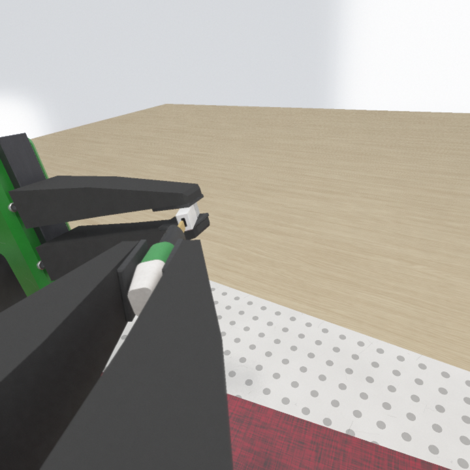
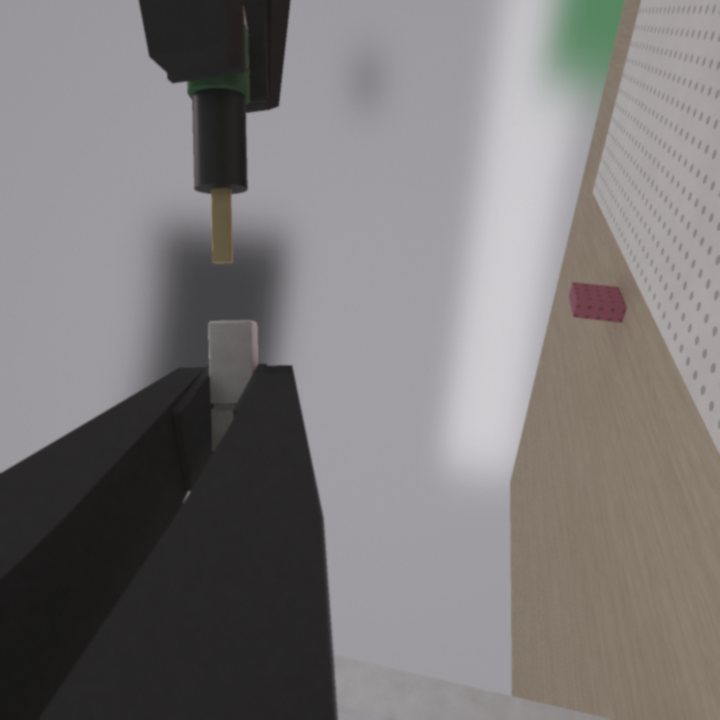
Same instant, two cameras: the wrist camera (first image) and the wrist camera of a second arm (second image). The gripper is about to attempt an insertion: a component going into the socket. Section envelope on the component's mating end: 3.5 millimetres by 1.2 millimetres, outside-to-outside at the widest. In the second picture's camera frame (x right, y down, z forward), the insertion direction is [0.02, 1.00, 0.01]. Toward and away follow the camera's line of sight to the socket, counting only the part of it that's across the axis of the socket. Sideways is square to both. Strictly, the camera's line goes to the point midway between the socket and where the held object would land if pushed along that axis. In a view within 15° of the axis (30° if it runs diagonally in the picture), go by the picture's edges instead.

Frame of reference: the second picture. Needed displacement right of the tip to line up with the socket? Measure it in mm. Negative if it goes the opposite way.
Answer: 1.6
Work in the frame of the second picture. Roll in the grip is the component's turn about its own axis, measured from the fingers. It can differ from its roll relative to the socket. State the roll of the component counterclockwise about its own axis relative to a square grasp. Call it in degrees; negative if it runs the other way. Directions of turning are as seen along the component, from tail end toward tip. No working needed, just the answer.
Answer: 11
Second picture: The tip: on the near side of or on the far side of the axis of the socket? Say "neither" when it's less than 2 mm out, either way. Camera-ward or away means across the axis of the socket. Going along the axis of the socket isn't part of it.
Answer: Far side
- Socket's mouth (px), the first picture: (184, 222)
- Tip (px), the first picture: (182, 225)
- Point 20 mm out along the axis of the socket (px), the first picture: (174, 240)
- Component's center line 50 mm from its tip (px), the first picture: (147, 293)
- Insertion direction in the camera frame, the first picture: [0.01, -0.36, 0.93]
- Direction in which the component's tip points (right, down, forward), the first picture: [0.01, -0.36, 0.93]
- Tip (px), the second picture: (222, 262)
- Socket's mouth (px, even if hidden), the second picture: (233, 321)
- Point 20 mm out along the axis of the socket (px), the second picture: (230, 209)
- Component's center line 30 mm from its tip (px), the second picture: (219, 99)
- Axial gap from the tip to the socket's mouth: 11.0 mm
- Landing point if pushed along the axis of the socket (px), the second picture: (224, 322)
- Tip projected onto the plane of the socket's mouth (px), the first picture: (187, 216)
